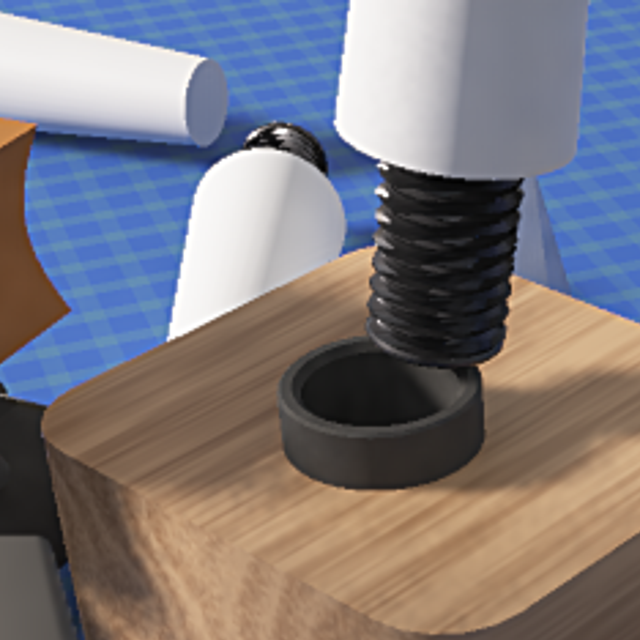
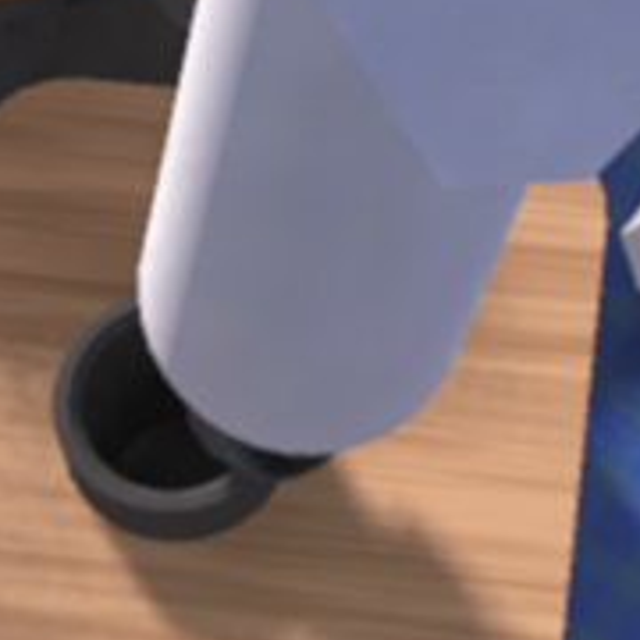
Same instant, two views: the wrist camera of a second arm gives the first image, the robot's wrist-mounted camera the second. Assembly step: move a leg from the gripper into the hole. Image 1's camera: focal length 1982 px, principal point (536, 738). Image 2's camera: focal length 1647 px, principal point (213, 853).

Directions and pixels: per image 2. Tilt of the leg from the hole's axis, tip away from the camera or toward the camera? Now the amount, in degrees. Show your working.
Tip at (270, 400)
50 mm back along its center line: (362, 112)
If it were straight, that would be at (256, 42)
The difference has a component of 76.0 px toward the camera
At about 14.8 px/mm, that's 76.0 / 14.8 = 5.1 mm
Its top leans asin(5.1 / 50) = 6° that way, so its tip points away from the camera
=> 6° away
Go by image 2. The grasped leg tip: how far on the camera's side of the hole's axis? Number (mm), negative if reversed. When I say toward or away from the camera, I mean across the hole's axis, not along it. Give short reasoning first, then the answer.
Image 2: tip at (270, 400), hole at (172, 398)
Image 1: tip at (435, 339), hole at (379, 381)
Let g be the gap along the axis, d the offset away from image 2's camera, and s the offset to the right in image 2
s ≈ 9.0 mm
In image 2 it looks -1.7 mm out along the axis: 0.43 g + 0.9 d - 0.06 s = -1.7
In image 1 it looks 4.2 mm out along the axis: 0.87 g + 0.27 d + 0.41 s = 4.2
Solving: g = 1.2 mm, d = -1.8 mm
=> 1.8
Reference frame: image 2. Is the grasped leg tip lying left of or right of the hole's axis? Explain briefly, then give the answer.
Tip at (270, 400), hole at (172, 398)
Gap along the axis ≈ 1.2 mm
Pushed straight in, it lands at (270, 406)
Its miss has a component of 97.3 px right
Scale that way ≈ 10.86 px/mm
Offset = 97.3 / 10.86 = 9.0 mm
=> right
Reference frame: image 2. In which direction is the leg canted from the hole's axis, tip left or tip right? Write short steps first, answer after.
Tip at (270, 400)
50 mm back along its center line: (362, 112)
If it were straight, that would be at (256, 42)
The difference has a component of 97.6 px right
At about 16.4 px/mm, that's 97.6 / 16.4 = 6.0 mm
Its top leans asin(6.0 / 50) = 7° that way, so its tip points left
=> left
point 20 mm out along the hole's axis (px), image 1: (365, 209)
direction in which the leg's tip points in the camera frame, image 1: [-0.13, 0.80, 0.59]
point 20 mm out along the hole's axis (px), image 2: (153, 289)
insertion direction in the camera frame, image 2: [0.05, 0.17, 0.98]
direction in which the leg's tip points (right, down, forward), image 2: [-0.08, 0.08, 0.99]
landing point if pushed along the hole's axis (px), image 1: (435, 349)
